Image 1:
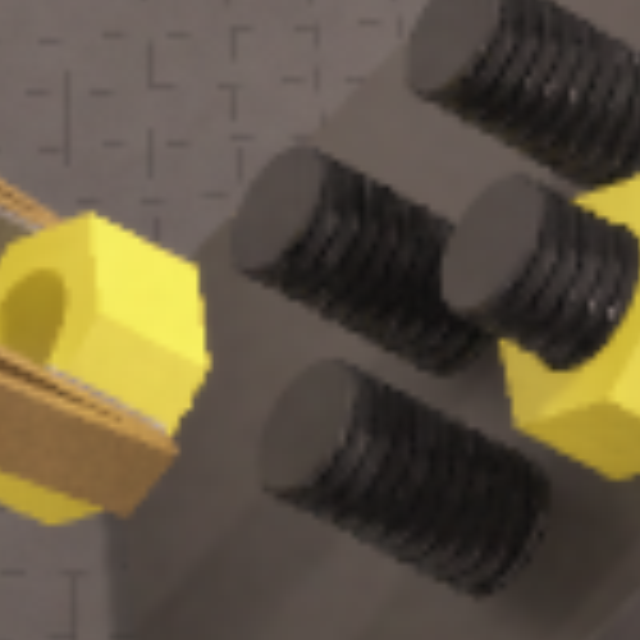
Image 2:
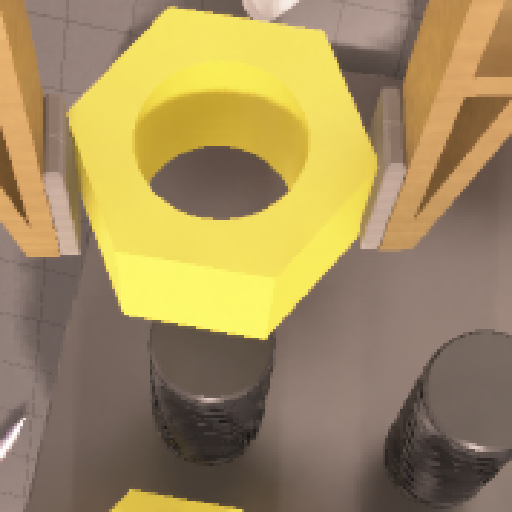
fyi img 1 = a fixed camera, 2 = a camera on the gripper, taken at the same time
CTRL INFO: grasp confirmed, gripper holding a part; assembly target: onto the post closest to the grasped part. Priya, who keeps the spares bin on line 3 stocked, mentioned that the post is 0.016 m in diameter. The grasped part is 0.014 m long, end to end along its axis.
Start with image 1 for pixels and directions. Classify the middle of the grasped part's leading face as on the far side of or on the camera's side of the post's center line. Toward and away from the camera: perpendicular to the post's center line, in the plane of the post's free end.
Far side

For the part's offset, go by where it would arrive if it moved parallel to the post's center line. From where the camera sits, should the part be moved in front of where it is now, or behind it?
in front

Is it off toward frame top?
No

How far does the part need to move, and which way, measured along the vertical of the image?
5.8 mm toward the top
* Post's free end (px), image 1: [302, 424]
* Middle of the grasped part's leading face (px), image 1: [125, 398]
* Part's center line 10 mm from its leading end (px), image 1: [45, 357]
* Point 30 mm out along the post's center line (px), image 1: [64, 301]
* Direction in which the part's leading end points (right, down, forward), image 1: [0.77, 0.44, 0.46]
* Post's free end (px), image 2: [212, 340]
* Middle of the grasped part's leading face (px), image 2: [217, 215]
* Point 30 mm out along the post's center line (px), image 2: [220, 209]
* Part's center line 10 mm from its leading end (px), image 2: [220, 161]
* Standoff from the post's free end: 17.7 mm
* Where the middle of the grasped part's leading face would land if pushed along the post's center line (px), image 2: [212, 291]
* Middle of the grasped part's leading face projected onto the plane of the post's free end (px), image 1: [264, 470]
